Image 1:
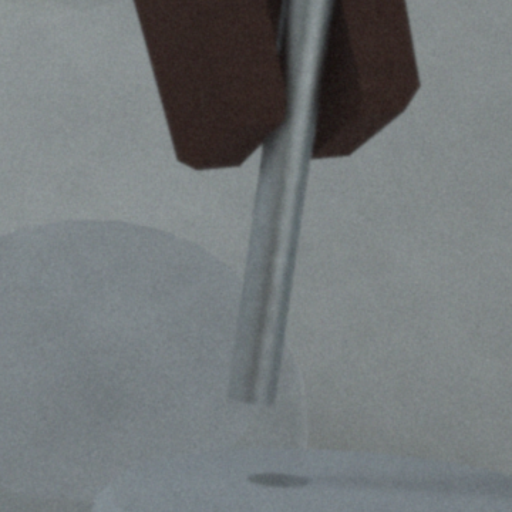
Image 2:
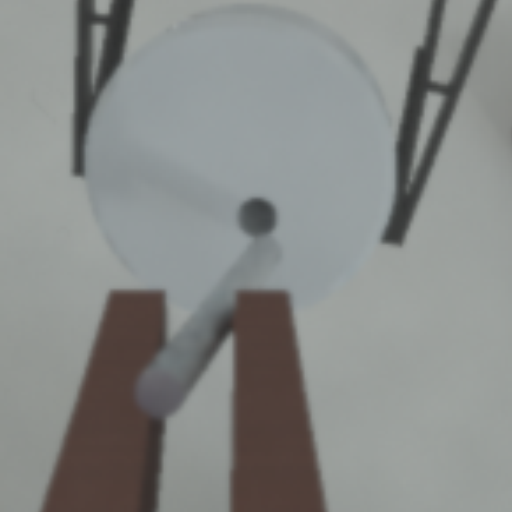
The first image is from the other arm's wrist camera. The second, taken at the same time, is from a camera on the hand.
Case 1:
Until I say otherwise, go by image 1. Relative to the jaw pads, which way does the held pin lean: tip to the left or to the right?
Left
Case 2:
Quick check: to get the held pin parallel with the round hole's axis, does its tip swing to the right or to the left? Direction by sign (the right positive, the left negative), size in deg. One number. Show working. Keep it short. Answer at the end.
Tip at [250, 400]
30 mm back along its center line: [294, 98]
If it were straight, that would be at [255, 96]
The difference has a component of 39.3 px to the right
At about 10.54 px/mm, that's 39.3 / 10.54 = 3.7 mm
Its tail end leans asin(3.7 / 30) = 7° that way, so its tip points to the left
Final answer: +7
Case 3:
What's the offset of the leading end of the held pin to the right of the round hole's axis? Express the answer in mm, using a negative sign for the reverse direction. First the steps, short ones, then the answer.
Tip at [250, 400], round hole at [278, 480]
Gap along the axis ≈ 7.6 mm
Pushed straight in, it lands at [249, 475]
Its miss has a component of 28.7 px to the left
Scale that way ≈ 10.38 px/mm
Offset = 28.7 / 10.38 = 2.8 mm
Final answer: -2.8
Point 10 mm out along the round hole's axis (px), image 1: [279, 378]
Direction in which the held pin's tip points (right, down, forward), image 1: [-0.13, 0.99, 0.07]
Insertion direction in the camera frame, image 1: [0.00, 1.00, 0.06]
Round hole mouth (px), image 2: [257, 217]
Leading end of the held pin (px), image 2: [265, 251]
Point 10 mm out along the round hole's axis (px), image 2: [250, 238]
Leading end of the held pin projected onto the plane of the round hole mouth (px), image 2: [270, 235]
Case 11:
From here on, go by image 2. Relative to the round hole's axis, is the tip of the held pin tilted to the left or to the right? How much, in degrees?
Right, 7°
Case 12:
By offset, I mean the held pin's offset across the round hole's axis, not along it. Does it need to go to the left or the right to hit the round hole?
left
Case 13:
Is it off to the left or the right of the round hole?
right
